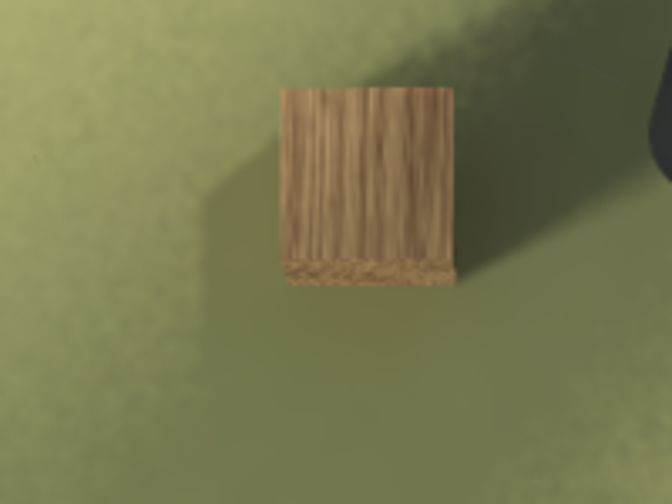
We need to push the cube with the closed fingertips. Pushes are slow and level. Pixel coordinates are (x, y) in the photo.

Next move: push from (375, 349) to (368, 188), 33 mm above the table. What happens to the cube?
It slides along with almost no turn.
